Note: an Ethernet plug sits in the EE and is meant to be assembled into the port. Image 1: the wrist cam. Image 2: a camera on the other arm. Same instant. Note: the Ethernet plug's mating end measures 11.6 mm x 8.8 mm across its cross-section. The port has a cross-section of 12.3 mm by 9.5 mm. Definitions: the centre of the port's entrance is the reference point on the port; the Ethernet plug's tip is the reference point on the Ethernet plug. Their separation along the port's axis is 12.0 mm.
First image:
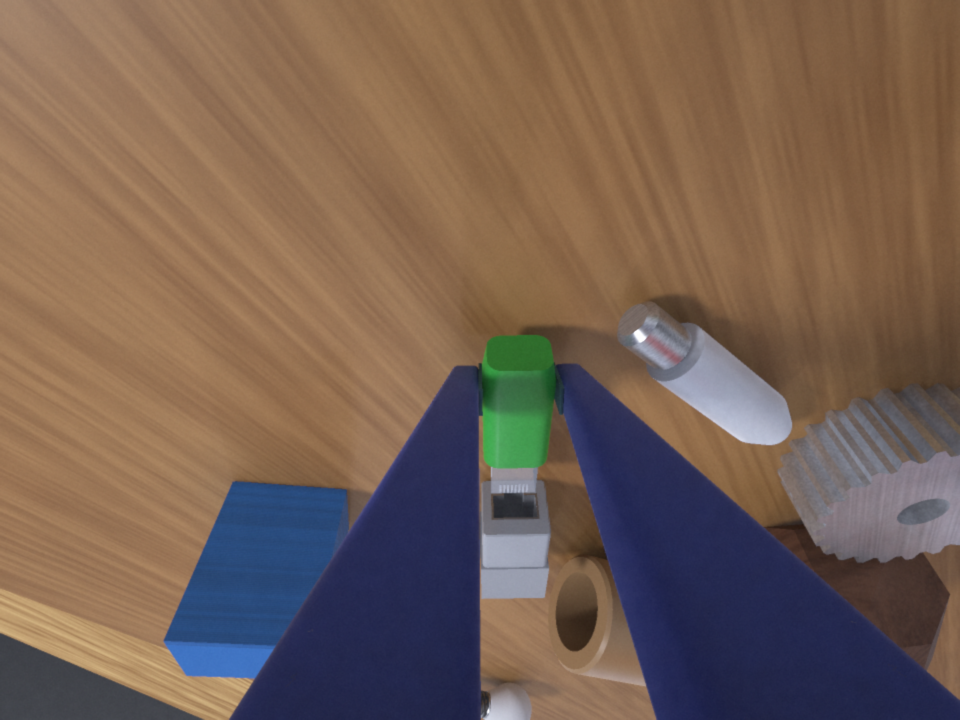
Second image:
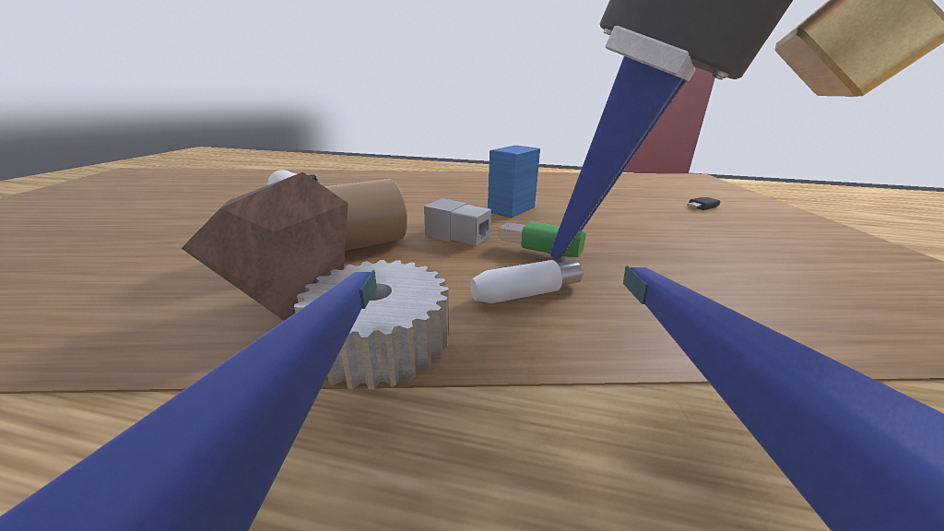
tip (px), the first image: [512, 482]
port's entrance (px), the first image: [514, 506]
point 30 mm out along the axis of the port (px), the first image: [518, 437]
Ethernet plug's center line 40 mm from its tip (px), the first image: [518, 376]
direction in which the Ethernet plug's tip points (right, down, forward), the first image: [0.01, 0.75, 0.67]
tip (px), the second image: [502, 229]
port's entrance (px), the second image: [483, 227]
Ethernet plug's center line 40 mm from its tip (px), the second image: [569, 242]
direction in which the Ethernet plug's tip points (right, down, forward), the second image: [-0.87, -0.21, 0.44]
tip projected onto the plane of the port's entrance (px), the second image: [484, 226]
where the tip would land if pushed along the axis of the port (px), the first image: [511, 508]

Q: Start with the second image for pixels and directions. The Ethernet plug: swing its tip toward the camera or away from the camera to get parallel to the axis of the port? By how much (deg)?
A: 0°

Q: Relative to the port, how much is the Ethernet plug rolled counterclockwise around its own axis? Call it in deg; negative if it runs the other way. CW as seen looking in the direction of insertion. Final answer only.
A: 0

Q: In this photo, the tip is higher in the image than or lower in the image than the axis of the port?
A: higher

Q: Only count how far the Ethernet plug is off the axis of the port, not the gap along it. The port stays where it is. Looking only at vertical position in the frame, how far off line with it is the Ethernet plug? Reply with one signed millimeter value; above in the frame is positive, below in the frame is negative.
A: +0.9 mm
